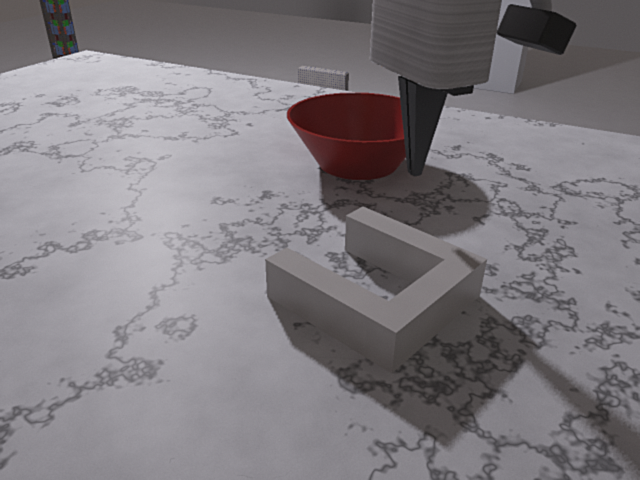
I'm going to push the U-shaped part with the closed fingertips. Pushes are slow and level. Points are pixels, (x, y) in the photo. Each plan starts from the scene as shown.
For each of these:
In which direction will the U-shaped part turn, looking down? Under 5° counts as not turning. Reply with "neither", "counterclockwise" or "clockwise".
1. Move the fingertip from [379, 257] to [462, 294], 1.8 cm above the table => clockwise
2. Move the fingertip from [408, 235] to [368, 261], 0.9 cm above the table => counterclockwise
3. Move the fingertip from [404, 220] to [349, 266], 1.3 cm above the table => counterclockwise
